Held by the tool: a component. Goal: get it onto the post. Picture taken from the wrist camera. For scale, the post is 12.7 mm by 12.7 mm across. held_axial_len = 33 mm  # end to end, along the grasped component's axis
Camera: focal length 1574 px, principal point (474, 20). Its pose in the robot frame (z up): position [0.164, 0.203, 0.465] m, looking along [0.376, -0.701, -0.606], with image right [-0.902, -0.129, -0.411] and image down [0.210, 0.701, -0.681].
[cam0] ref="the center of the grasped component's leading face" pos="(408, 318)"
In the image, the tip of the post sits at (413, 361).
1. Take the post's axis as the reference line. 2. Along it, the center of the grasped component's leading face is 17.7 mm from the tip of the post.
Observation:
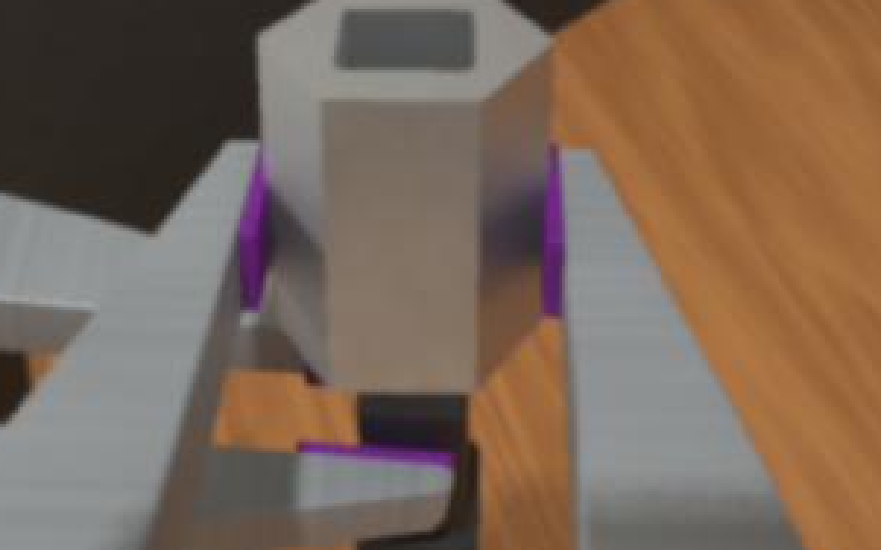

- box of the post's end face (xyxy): [364, 321, 460, 402]
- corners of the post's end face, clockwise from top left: (370, 321), (460, 323), (458, 402), (364, 400)
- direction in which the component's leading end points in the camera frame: [-0.01, 0.90, 0.44]
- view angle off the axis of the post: 33 degrees
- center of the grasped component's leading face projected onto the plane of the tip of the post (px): (411, 409)
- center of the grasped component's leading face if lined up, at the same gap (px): (410, 269)
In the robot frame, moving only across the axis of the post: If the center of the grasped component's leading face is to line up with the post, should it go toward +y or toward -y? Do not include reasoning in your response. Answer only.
-y
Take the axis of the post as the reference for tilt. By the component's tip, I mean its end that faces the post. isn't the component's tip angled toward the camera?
yes
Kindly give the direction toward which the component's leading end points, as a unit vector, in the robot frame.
[0.36, 0.33, -0.87]
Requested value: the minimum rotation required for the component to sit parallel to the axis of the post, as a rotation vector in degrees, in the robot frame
[-17, -2, -8]
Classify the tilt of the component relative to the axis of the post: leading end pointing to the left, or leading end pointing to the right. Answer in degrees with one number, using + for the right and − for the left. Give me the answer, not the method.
-1
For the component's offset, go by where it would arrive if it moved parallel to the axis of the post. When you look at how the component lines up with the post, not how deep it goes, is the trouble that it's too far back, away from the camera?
No
